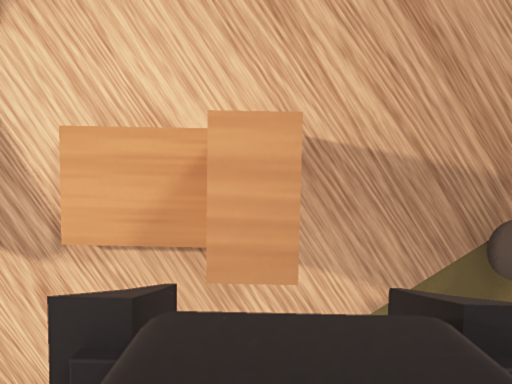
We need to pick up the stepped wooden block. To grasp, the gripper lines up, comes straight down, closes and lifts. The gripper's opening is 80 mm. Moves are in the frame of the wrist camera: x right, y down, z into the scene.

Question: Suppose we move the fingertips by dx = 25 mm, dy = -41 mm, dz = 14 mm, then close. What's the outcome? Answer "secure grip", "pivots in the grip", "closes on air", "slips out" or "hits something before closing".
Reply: hits something before closing
